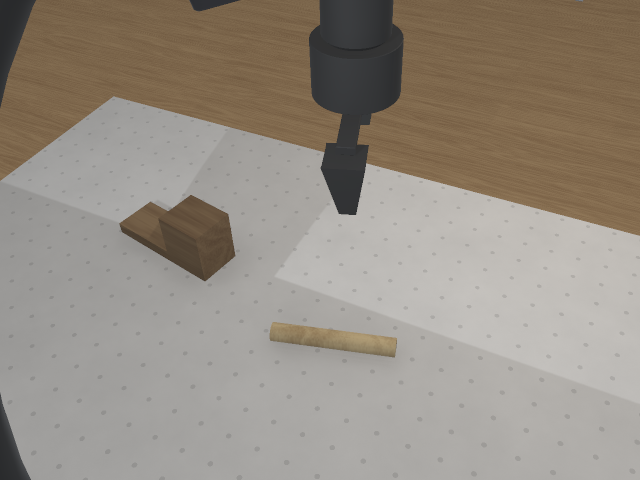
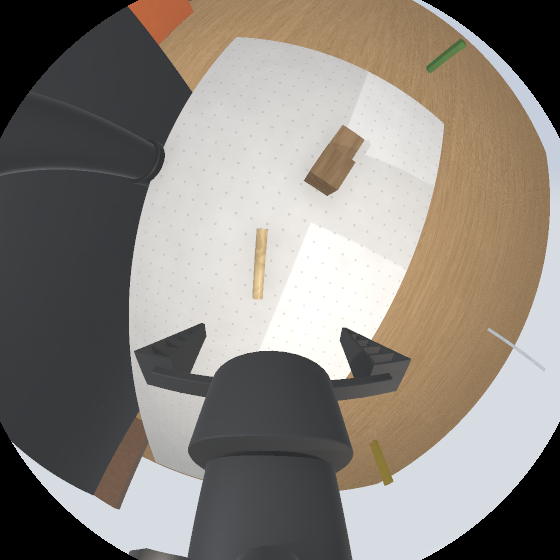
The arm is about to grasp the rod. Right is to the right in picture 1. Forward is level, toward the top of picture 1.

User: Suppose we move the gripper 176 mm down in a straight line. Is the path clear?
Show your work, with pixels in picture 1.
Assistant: Path of the gripper's tip: (355, 164) to (355, 316)
Height above the table: 189 mm to 14 mm
Nothing is in the way.
Answer: Yes
